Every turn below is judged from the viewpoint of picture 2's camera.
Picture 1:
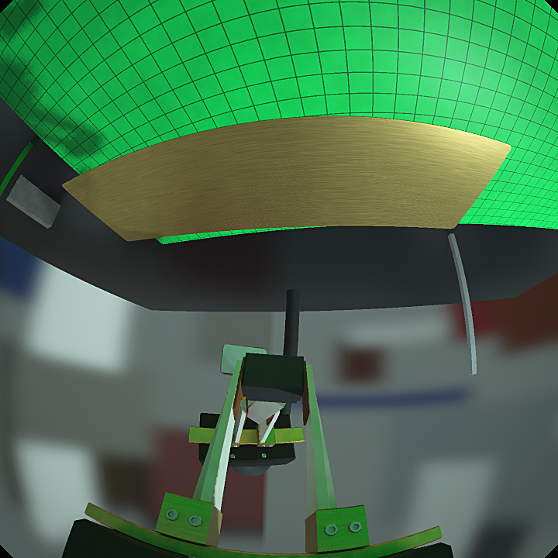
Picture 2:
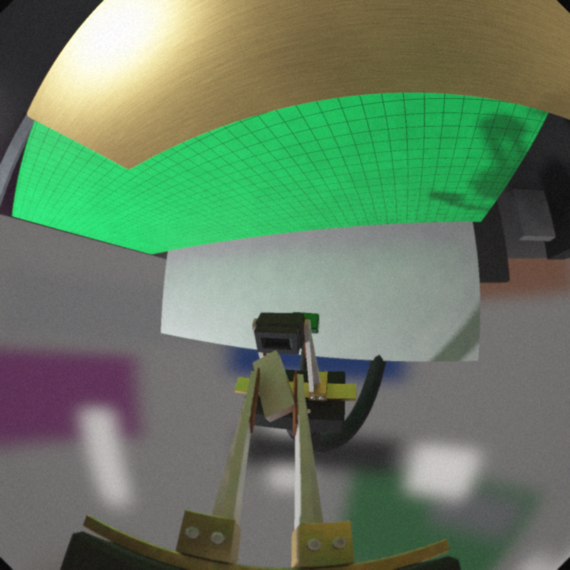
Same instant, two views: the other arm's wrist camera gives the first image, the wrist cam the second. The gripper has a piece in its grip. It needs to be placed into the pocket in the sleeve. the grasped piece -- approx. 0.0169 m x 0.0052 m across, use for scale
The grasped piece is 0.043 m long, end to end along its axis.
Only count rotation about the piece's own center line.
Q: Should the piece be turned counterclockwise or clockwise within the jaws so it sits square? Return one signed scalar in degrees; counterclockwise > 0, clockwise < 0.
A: -31

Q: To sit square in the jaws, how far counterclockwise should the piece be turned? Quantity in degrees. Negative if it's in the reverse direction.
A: -31
